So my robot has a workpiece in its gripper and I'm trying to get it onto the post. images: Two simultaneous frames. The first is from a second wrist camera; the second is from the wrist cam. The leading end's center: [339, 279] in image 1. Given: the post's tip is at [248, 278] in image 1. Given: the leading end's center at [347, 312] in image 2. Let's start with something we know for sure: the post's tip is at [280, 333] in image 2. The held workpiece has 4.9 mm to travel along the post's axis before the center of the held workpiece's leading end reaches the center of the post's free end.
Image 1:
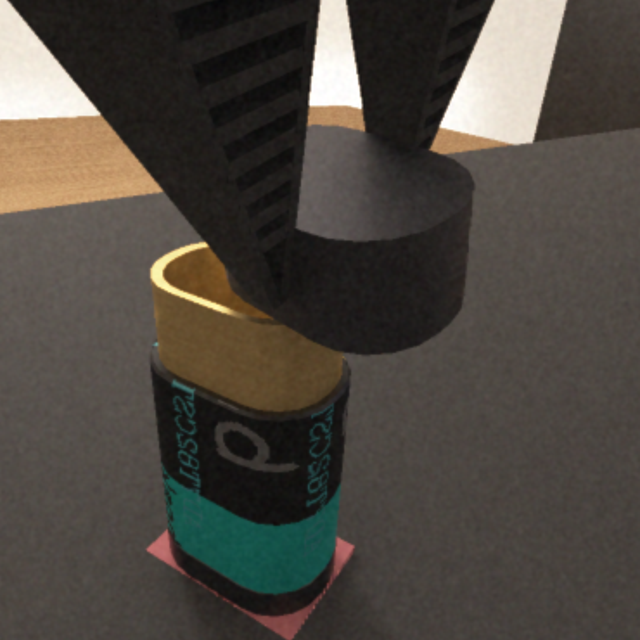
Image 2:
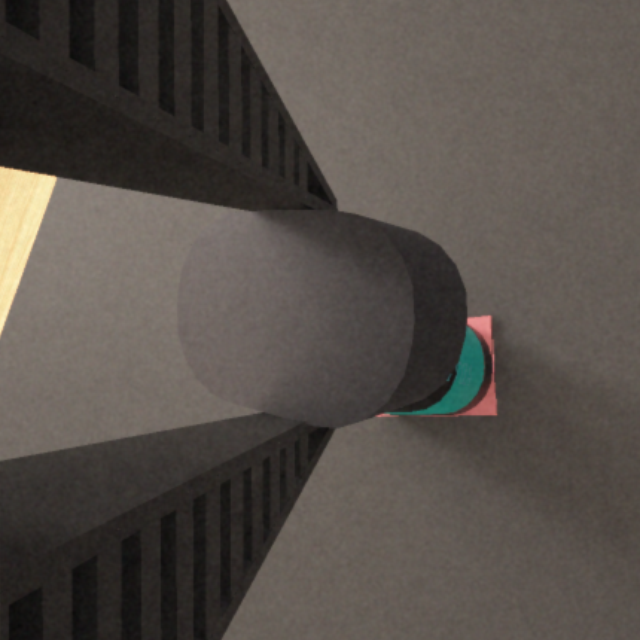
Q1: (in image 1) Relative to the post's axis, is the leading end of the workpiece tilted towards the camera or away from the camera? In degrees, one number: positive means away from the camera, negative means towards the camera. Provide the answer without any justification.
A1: 8.2
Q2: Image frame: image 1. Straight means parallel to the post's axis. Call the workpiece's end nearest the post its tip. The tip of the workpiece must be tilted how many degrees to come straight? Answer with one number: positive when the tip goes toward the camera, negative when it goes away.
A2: +8.2°
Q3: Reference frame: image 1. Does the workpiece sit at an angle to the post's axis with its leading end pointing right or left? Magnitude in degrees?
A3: Right, 7.0 degrees
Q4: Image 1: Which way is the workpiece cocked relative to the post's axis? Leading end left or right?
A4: Right
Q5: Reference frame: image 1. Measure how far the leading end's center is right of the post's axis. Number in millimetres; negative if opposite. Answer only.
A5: 16.4
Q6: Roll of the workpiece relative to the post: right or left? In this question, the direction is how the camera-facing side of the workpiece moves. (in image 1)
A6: Left
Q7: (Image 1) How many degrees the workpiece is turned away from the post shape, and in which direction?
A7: 12.9° clockwise
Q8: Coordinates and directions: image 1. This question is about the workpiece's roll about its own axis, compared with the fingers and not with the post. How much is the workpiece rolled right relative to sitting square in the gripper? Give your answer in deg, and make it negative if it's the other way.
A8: -6.2
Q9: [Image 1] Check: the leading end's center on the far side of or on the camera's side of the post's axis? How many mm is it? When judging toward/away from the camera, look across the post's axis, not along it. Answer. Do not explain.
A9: Camera's side, 9.0 mm
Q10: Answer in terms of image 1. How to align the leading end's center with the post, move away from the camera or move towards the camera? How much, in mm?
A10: Away, 9.0 mm
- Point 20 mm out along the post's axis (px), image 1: [247, 173]
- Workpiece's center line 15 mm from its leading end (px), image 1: [335, 201]
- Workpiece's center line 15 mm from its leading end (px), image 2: [296, 312]
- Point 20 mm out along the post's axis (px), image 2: [208, 316]
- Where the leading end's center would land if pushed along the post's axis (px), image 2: [361, 317]
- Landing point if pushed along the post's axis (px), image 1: [338, 304]
